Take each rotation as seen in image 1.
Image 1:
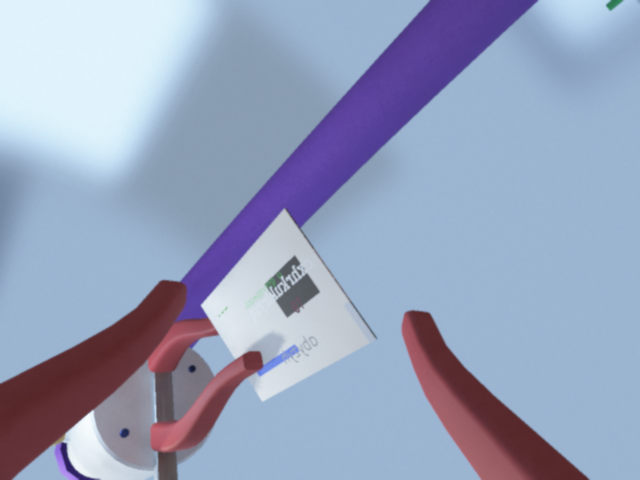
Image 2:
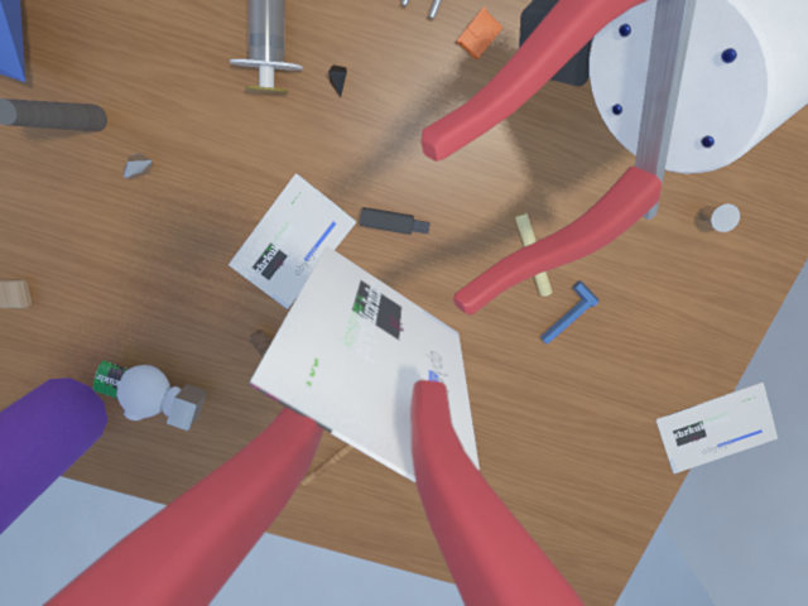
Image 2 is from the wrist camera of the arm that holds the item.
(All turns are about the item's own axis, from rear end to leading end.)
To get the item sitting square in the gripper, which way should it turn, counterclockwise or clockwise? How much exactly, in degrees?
clockwise, 28°
